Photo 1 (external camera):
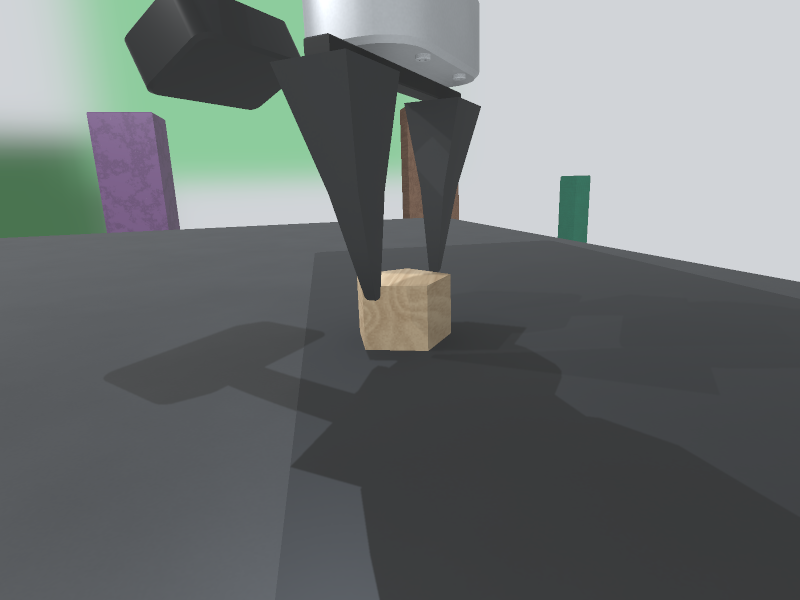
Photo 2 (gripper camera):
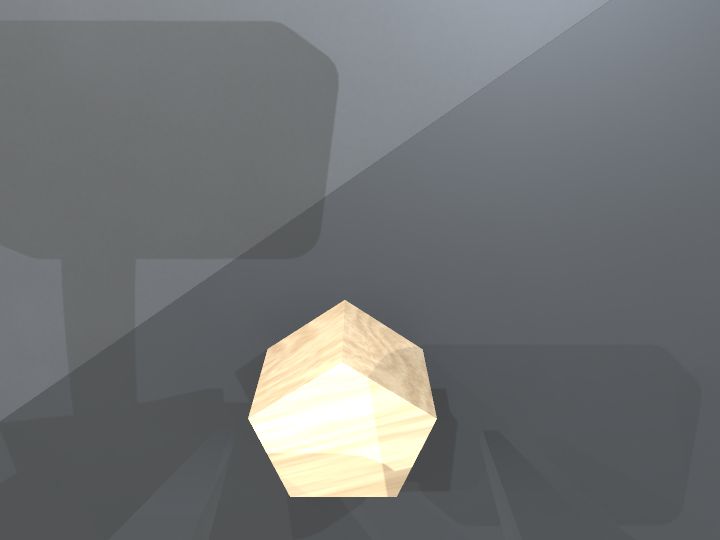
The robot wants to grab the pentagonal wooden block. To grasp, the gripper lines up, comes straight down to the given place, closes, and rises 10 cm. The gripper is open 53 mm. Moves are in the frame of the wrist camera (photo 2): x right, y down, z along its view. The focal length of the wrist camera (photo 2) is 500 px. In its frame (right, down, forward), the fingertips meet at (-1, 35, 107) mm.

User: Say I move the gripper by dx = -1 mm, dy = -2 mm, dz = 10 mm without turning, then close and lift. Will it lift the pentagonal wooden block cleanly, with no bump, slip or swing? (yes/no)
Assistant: yes

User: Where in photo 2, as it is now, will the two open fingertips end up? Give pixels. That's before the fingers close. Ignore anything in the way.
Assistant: (239, 412) and (466, 412)

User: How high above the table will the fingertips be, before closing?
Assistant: 11 mm

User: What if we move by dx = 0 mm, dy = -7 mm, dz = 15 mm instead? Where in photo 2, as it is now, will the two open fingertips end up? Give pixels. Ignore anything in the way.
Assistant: (248, 387) and (465, 387)

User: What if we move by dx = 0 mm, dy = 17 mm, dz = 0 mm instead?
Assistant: (232, 517) and (480, 516)

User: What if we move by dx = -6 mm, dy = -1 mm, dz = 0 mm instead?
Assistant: (203, 429) and (451, 429)

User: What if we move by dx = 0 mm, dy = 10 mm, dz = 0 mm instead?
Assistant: (232, 481) and (480, 480)

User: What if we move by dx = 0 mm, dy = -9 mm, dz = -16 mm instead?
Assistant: (210, 413) and (501, 413)
